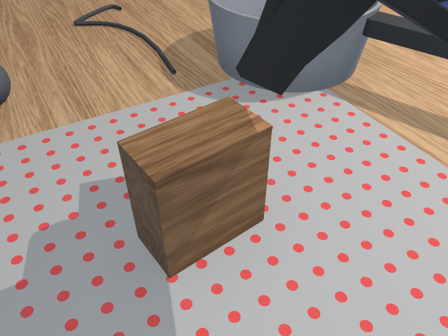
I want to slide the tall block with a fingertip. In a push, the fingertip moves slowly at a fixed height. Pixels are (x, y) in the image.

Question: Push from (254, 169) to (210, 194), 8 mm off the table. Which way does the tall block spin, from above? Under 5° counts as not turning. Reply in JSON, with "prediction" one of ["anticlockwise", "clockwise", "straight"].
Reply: {"prediction": "anticlockwise"}
